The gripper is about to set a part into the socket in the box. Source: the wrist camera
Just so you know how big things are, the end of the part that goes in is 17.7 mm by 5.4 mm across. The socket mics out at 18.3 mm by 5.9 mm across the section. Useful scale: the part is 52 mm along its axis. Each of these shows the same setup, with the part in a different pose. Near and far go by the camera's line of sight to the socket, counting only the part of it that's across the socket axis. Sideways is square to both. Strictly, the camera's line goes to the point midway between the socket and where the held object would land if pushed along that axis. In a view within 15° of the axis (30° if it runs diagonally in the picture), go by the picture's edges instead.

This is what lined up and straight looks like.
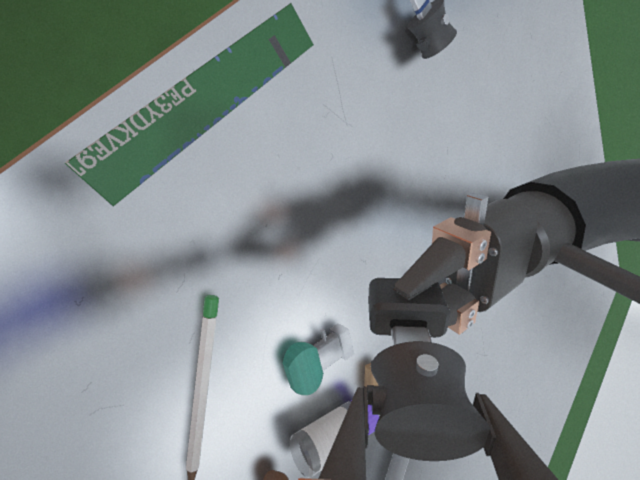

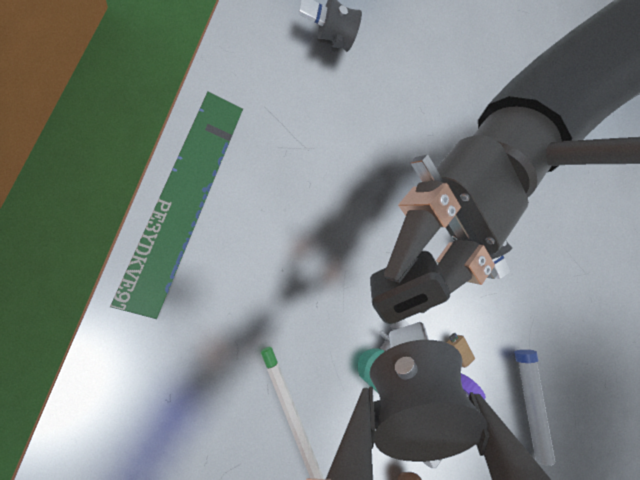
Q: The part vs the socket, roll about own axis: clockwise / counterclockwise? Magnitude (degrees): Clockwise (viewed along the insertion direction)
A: 4° clockwise
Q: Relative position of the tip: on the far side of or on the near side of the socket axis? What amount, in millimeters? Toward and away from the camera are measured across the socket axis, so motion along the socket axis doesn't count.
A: 3.0 mm to the far side
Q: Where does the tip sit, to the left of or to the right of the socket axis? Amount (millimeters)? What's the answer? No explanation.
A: 4.7 mm left
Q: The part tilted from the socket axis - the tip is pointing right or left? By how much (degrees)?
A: 0°
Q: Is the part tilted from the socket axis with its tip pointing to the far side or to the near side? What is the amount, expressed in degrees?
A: 0°
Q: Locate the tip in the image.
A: (406, 330)

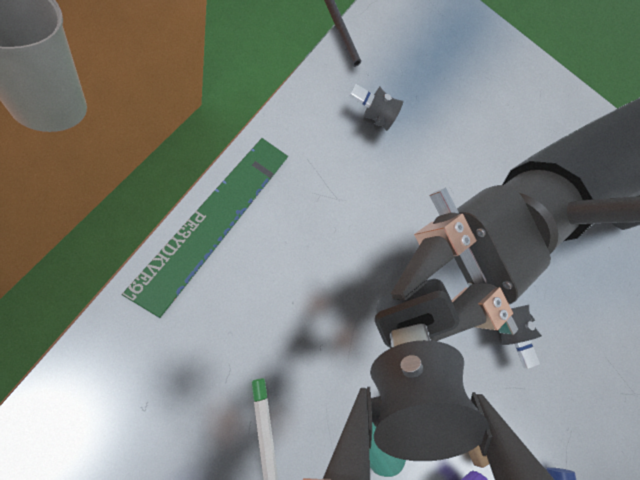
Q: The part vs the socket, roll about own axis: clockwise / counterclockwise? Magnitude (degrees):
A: 6° clockwise
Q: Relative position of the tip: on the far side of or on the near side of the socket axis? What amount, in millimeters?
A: 2.5 mm to the far side
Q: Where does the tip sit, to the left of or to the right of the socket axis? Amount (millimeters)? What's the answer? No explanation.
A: 3.6 mm left
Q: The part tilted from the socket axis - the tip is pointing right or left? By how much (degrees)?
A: 4° left
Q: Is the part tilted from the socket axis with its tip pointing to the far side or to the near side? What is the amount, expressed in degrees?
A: 19° to the near side
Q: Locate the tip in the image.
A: (408, 331)

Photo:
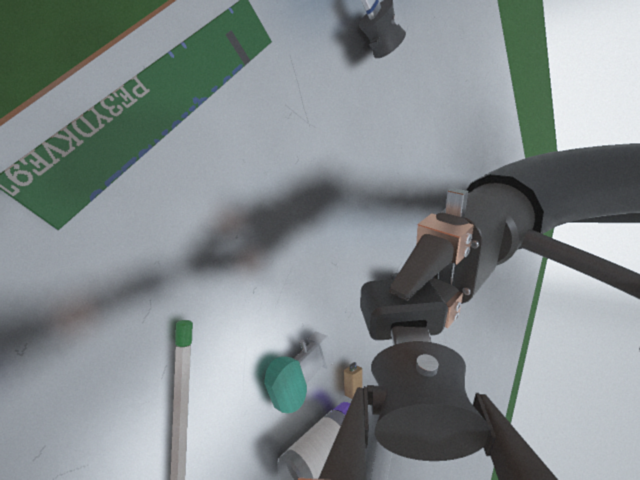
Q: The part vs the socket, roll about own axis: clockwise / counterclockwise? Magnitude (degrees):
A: 0°
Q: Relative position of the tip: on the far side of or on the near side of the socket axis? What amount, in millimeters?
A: 1.6 mm to the far side
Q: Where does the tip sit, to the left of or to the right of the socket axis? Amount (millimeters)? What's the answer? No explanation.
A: 0.8 mm left
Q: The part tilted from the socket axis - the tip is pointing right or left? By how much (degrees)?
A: 10° right
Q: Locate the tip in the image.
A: (409, 331)

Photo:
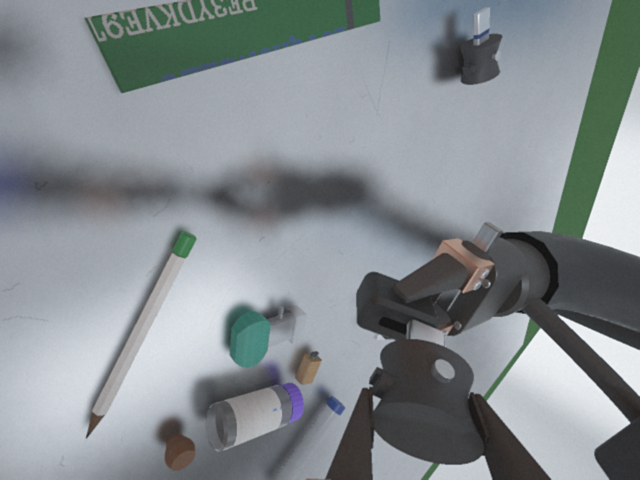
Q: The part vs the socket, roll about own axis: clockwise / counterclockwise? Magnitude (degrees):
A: 3° counterclockwise
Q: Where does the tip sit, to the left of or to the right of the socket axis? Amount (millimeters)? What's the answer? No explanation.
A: 13.0 mm right
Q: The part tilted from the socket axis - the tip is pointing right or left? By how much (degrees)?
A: 11° right
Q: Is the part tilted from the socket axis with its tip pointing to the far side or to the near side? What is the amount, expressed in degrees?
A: 1° to the near side
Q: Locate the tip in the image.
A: (425, 329)

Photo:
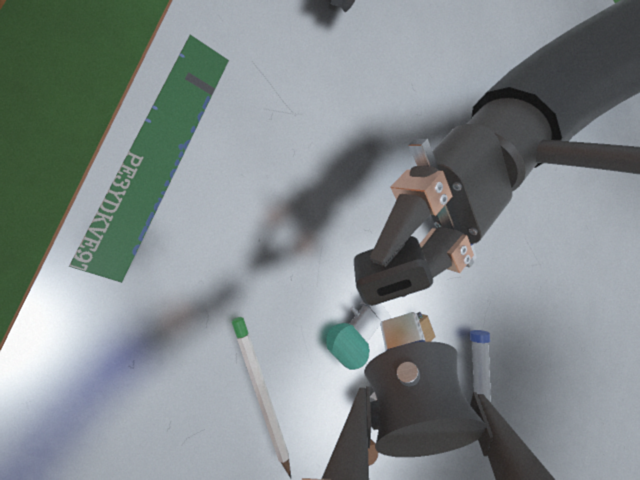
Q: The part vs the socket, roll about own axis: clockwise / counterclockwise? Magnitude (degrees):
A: 1° clockwise
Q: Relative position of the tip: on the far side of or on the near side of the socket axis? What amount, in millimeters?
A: 1.1 mm to the far side
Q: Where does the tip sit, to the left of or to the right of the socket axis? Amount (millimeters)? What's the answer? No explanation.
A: 1.4 mm left
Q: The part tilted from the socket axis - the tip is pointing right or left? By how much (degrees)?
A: 2° left
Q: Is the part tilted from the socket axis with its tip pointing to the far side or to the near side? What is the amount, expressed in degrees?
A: 7° to the near side
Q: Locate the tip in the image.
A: (398, 319)

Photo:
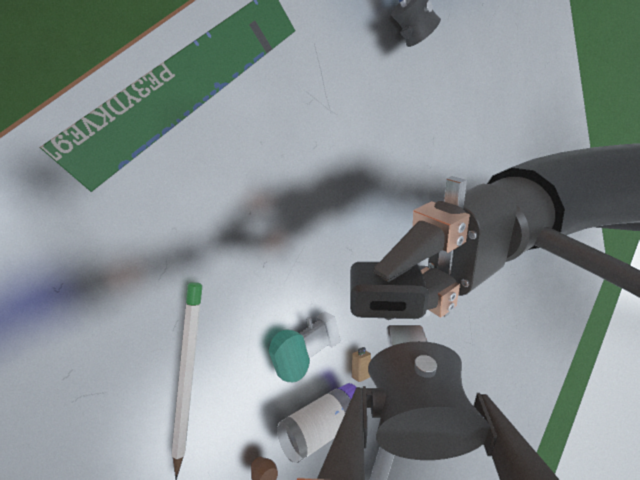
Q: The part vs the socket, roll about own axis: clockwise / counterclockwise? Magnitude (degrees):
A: 0°
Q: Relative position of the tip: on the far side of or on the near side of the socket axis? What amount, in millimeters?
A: 7.1 mm to the far side
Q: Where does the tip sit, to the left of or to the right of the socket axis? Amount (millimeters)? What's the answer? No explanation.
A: 5.5 mm right
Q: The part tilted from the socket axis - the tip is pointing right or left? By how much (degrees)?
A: 2° left
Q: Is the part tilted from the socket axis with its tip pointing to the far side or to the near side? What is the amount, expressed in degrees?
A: 2° to the near side
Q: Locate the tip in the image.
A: (404, 328)

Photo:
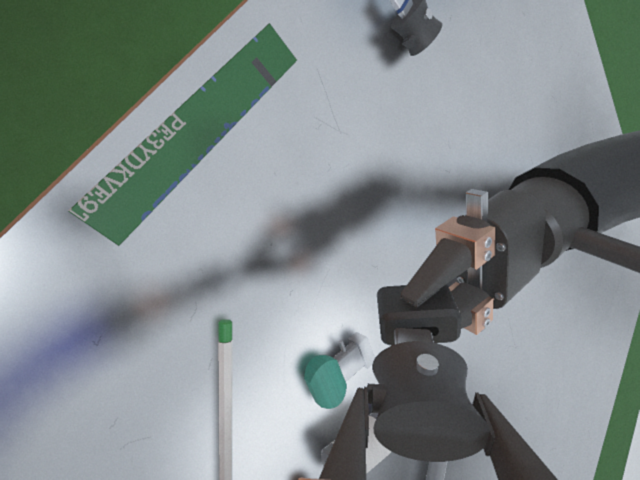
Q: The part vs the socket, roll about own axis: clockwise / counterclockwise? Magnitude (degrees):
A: 7° clockwise
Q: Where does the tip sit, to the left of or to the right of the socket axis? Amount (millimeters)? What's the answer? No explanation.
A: 3.3 mm left
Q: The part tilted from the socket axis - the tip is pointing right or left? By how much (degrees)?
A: 1° right
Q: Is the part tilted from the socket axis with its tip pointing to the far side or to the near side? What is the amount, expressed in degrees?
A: 2° to the far side
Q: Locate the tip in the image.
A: (412, 332)
